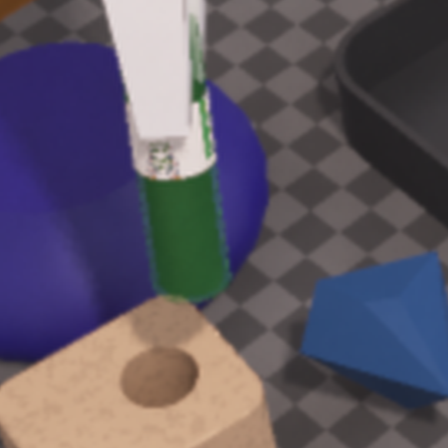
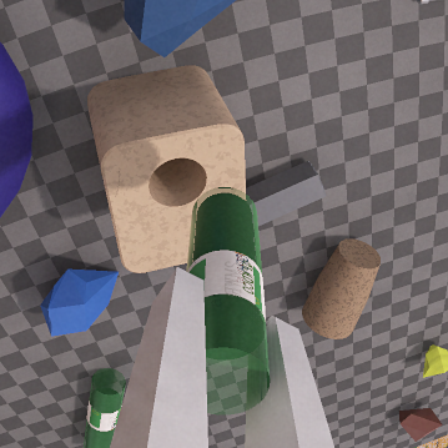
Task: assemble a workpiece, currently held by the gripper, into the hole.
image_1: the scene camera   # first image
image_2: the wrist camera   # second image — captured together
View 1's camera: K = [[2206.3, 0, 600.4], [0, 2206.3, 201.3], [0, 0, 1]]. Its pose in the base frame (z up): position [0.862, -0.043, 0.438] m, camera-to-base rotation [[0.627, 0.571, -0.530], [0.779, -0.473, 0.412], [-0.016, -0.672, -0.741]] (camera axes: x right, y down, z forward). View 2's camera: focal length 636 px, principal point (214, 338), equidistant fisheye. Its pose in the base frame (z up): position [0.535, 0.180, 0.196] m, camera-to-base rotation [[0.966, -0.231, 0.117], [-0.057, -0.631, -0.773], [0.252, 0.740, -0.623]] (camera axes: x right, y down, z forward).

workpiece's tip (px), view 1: (192, 285)
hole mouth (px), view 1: (159, 377)
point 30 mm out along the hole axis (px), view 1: (136, 292)
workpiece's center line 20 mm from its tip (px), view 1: (181, 205)
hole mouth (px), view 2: (177, 182)
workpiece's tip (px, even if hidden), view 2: (224, 214)
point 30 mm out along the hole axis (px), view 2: (201, 246)
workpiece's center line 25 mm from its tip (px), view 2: (224, 267)
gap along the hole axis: 31 mm
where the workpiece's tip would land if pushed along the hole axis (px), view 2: (196, 151)
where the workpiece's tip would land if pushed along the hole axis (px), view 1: (212, 372)
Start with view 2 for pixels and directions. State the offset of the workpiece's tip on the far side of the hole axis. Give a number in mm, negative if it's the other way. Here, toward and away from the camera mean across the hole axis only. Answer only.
-8
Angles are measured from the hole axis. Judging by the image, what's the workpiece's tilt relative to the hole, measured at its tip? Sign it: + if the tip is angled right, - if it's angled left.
12°
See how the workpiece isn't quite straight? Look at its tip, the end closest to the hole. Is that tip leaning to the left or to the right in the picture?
Right
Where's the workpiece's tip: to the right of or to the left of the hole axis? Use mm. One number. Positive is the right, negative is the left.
9
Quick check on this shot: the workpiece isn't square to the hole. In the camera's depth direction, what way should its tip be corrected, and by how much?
Toward the camera, 14°
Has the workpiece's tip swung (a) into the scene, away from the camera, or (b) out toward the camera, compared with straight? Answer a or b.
a
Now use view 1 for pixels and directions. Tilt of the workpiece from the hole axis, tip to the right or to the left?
left
